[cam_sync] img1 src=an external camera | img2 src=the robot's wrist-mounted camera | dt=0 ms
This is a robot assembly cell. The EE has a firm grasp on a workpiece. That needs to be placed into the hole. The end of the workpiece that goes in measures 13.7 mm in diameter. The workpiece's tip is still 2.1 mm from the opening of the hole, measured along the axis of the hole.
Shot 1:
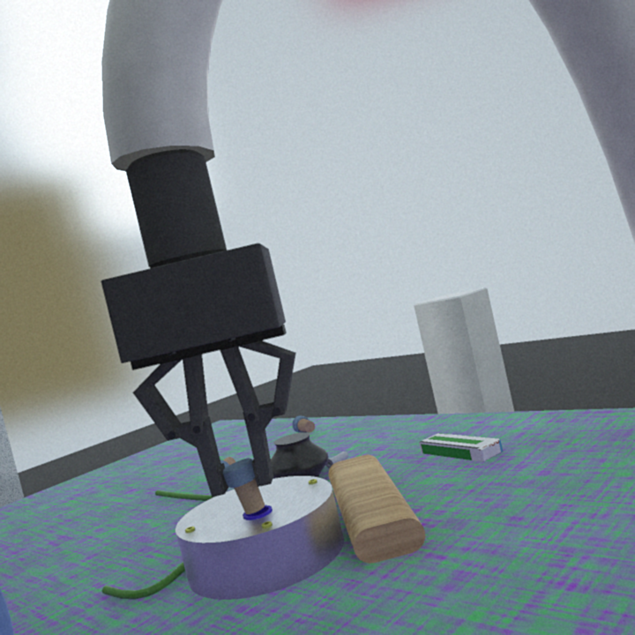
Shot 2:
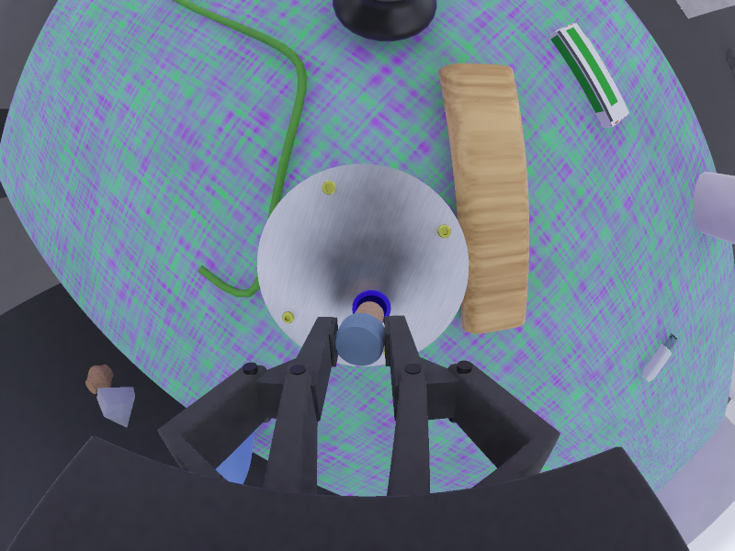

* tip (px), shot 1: [255, 508]
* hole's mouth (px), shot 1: [257, 511]
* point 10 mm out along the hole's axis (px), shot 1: [253, 495]
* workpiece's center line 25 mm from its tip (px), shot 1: [239, 470]
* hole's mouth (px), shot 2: [371, 309]
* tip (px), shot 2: [370, 314]
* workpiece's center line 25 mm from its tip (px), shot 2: [359, 341]
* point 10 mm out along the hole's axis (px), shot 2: [371, 319]
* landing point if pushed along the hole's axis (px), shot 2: [370, 312]
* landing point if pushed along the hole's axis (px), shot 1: [256, 512]
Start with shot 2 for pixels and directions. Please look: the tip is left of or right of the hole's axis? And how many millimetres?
left, 0.5 mm
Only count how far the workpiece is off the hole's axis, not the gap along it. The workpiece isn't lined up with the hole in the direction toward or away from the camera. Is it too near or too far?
Too far
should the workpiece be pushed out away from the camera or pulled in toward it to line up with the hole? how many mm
pulled in toward the camera, 1.4 mm
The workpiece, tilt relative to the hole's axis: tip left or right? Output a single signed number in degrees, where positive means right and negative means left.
9
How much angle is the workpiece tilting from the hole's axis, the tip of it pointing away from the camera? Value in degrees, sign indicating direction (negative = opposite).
0
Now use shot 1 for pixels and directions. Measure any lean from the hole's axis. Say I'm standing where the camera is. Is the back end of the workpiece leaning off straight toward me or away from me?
Away
